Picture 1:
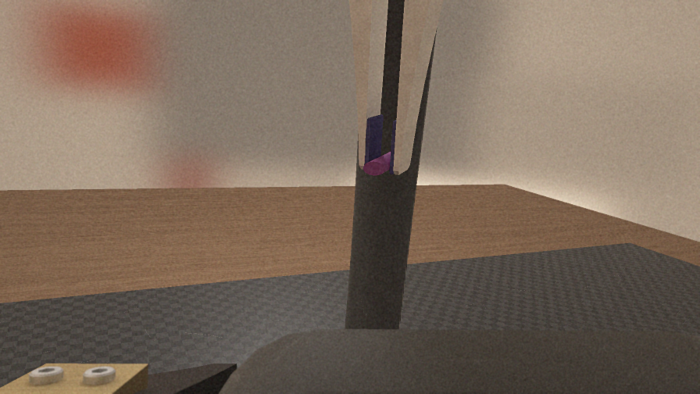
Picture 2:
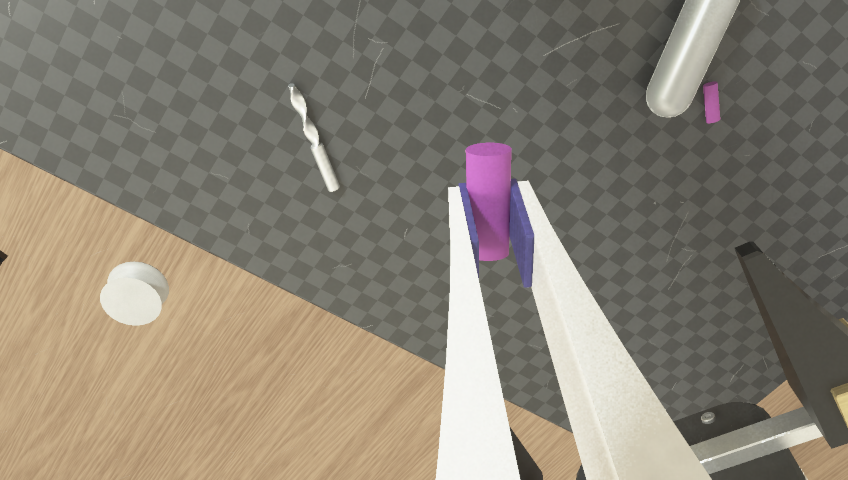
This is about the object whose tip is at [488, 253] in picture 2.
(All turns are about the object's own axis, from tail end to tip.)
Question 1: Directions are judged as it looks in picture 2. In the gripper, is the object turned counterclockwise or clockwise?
clockwise
